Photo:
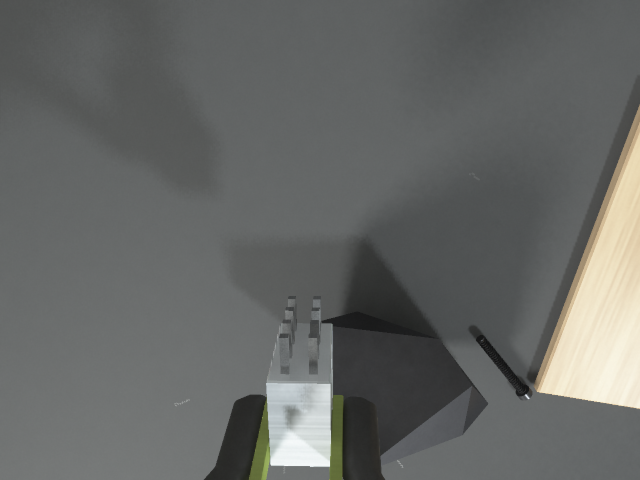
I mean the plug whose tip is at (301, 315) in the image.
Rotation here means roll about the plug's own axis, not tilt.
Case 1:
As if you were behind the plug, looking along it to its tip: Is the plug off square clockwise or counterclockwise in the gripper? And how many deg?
1° clockwise

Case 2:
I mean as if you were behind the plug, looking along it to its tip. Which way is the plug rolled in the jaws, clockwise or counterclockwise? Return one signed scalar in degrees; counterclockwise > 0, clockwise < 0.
-1
